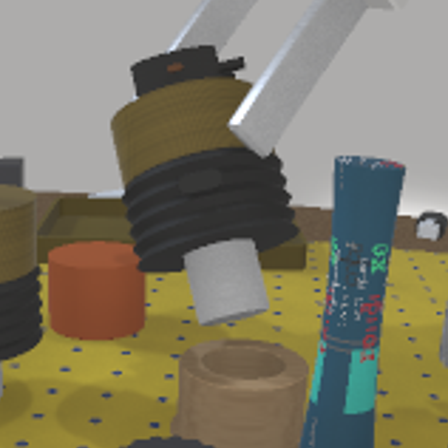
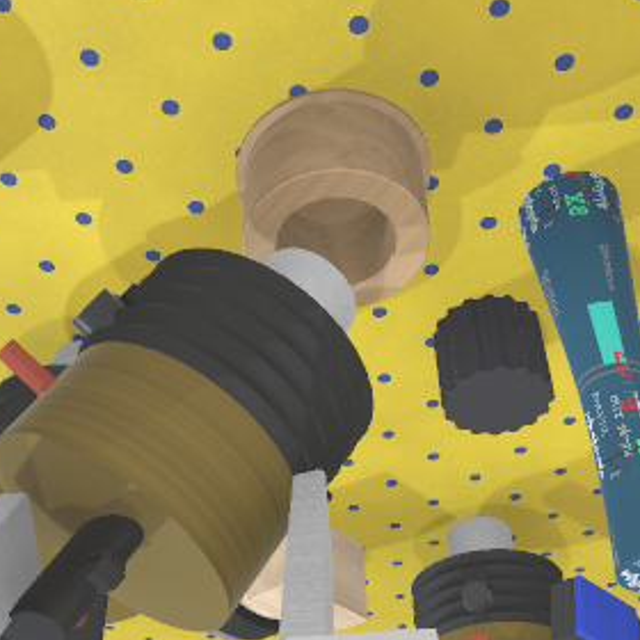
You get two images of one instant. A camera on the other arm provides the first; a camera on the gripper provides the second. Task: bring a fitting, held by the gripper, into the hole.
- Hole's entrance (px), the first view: [244, 361]
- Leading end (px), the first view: [234, 317]
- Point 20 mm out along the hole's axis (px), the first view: [248, 295]
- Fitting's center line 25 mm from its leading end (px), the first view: [214, 234]
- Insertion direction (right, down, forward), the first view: [-0.07, 0.90, 0.44]
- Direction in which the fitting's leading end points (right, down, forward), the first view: [0.23, 0.97, 0.01]
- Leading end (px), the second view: [310, 290]
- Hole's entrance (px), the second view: [336, 246]
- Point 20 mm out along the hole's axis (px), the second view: [339, 319]
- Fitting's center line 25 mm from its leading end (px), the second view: [240, 375]
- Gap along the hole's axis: 11.9 mm
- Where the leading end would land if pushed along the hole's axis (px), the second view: [309, 248]
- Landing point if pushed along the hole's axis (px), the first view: [232, 356]
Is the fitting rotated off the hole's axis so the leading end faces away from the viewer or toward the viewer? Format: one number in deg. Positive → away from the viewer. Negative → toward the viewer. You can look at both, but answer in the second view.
+3
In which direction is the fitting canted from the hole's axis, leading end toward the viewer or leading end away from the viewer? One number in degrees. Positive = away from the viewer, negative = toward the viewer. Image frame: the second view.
+3
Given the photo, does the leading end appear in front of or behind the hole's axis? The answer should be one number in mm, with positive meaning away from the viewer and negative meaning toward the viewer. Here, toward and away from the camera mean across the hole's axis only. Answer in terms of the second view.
+0.3
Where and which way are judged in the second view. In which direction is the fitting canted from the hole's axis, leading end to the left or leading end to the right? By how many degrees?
31° right
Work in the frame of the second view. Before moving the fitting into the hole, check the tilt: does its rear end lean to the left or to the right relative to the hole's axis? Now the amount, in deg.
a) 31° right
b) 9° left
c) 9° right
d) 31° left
d
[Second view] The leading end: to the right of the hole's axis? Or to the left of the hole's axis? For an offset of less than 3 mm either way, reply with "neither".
Left
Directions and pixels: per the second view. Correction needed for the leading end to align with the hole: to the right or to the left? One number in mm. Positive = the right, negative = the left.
+5.2
